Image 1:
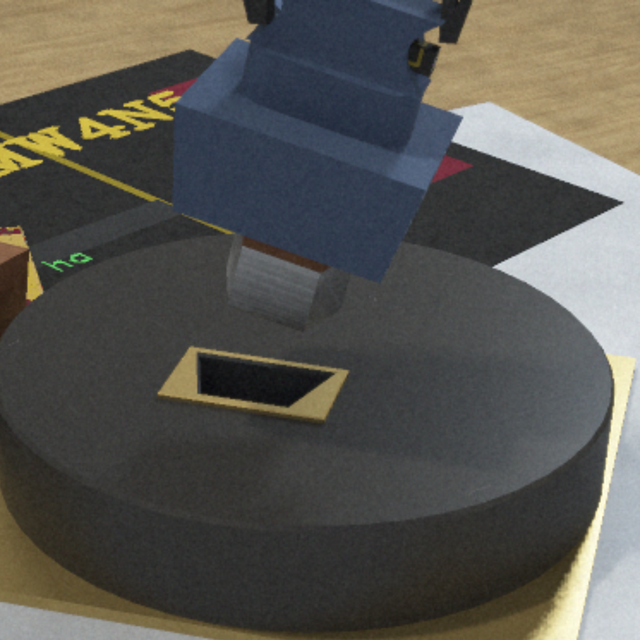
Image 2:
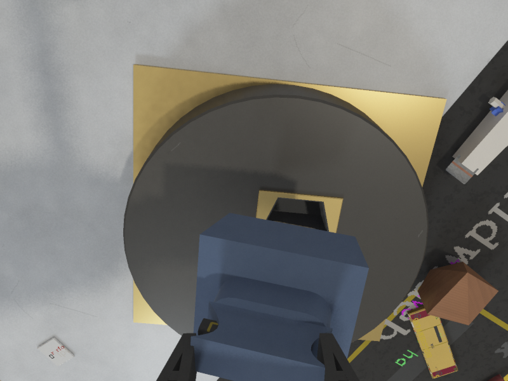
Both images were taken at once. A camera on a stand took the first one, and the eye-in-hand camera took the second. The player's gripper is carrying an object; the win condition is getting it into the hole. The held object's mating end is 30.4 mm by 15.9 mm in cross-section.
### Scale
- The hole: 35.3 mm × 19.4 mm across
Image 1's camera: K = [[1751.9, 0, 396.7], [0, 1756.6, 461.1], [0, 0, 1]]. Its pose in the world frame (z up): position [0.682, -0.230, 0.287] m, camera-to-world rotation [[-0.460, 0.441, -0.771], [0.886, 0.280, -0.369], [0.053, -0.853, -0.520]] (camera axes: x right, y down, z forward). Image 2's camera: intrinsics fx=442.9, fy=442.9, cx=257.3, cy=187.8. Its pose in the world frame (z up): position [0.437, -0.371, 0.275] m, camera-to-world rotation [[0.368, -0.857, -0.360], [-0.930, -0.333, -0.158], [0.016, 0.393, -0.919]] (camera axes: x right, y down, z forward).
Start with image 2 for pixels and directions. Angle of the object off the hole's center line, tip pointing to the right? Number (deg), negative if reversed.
12

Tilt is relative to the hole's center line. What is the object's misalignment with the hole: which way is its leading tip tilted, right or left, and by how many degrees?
Right, 12 degrees

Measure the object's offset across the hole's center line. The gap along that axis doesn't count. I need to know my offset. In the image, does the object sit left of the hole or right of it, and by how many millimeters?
Left of it, 4.5 mm

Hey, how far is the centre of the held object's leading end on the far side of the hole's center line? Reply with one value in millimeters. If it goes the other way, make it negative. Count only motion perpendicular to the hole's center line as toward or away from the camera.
-1.1

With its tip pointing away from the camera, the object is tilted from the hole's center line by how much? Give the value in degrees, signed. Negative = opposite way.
4

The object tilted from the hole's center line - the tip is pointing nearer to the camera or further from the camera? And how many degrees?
4° further
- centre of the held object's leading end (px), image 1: [274, 305]
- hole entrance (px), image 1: [254, 381]
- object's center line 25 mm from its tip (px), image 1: [297, 216]
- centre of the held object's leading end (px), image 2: [292, 238]
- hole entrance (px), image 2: [297, 218]
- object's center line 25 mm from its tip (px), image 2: [284, 266]
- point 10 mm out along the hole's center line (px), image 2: [299, 227]
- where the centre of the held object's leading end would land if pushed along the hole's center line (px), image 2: [288, 217]
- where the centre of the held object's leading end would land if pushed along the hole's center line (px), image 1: [272, 382]

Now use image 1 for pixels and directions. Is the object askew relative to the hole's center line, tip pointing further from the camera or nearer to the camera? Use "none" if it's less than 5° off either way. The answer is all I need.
none

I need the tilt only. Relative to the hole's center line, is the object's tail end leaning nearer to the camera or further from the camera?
nearer
